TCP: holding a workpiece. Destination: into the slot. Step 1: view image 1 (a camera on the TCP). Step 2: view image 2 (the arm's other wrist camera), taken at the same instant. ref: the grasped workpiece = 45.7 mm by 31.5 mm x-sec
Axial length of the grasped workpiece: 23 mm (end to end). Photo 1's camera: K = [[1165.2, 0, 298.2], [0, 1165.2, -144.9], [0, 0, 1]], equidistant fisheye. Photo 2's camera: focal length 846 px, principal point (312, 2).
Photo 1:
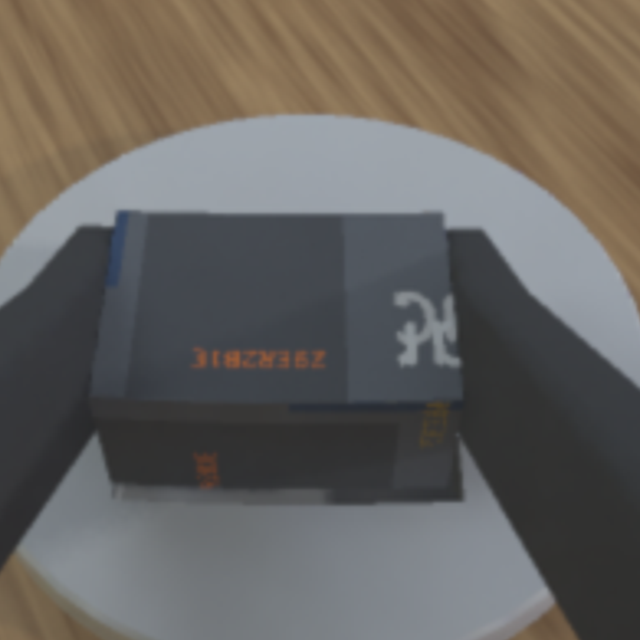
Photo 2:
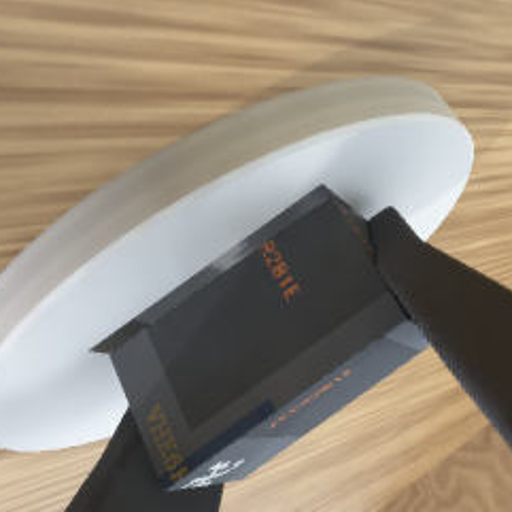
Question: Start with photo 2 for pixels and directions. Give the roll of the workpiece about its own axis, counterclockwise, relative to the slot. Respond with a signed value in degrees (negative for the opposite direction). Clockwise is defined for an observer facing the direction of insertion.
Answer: 0.0

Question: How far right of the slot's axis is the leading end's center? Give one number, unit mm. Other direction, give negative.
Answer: 1.2

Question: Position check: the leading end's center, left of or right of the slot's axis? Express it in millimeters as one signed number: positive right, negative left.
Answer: 1.2
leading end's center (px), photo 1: (279, 396)
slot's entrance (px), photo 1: (288, 403)
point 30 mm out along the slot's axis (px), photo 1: (286, 280)
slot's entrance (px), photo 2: (243, 281)
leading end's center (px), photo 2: (253, 287)
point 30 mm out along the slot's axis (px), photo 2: (324, 438)
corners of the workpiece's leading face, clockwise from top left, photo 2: (108, 353), (330, 195), (375, 231), (189, 364)
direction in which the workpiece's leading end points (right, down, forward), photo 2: [-0.49, -0.69, 0.52]
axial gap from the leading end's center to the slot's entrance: 2.0 mm
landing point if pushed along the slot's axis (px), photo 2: (248, 278)
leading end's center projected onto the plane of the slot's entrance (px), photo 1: (280, 403)
